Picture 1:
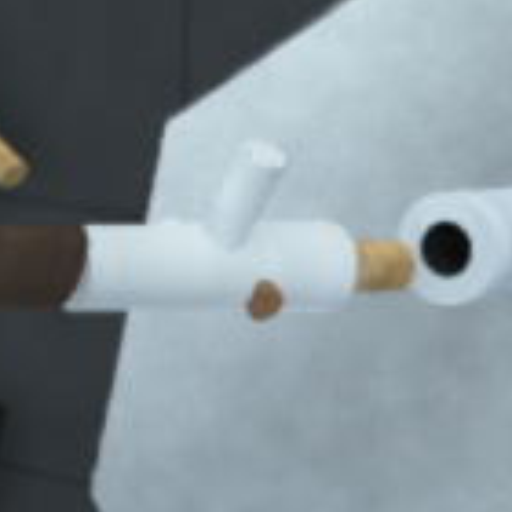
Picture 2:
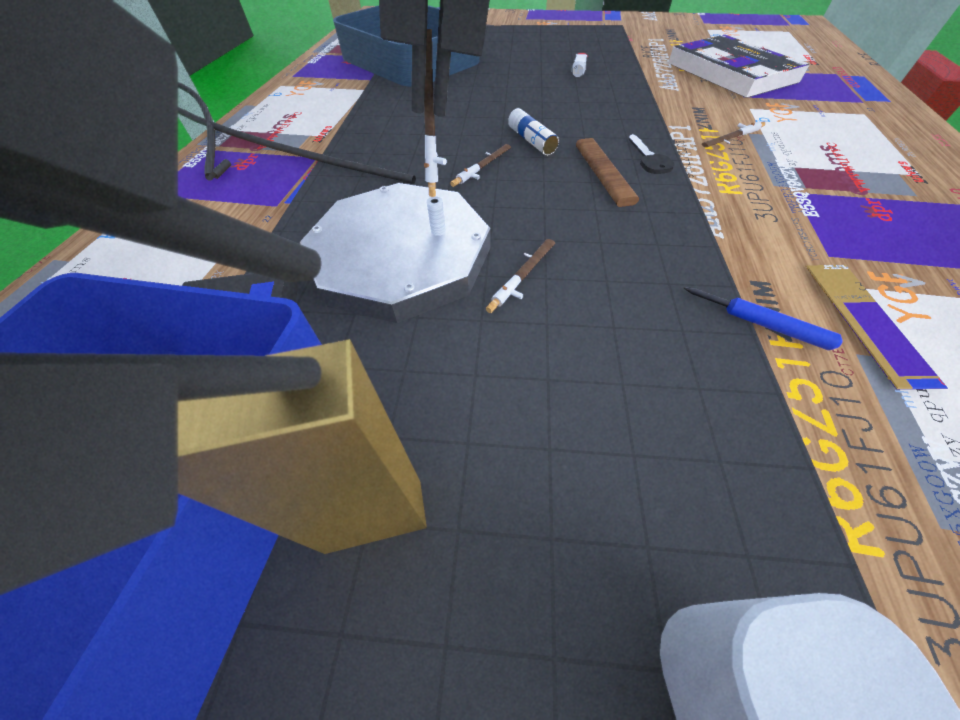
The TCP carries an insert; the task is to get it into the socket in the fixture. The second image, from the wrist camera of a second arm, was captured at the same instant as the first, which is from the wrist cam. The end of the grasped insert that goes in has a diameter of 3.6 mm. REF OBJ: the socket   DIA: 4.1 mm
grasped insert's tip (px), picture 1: (397, 265)
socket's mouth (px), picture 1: (446, 249)
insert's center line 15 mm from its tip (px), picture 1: (232, 267)
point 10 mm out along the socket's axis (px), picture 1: (378, 259)
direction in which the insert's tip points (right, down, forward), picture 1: [0.61, -0.09, 0.78]
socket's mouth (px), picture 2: (434, 201)
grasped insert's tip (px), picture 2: (432, 195)
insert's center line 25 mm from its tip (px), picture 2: (430, 139)
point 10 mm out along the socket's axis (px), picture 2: (432, 181)
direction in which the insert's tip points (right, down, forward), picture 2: [-0.04, 0.78, 0.63]
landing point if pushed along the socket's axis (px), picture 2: (432, 197)
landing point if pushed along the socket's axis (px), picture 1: (401, 265)
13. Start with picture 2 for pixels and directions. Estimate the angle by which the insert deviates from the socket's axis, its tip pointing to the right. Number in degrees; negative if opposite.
-5.8
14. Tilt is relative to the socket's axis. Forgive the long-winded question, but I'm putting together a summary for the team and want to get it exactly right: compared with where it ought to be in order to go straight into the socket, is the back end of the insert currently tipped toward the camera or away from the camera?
Away
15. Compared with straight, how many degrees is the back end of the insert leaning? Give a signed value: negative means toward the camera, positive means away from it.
+15.4°
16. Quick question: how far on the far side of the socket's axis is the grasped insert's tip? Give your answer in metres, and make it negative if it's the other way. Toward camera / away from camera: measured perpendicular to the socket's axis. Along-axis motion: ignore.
0.004
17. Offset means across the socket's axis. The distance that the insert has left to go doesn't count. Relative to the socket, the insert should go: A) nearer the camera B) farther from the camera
A
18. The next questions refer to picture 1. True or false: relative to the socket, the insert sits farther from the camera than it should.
True
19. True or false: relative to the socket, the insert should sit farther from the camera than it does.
False
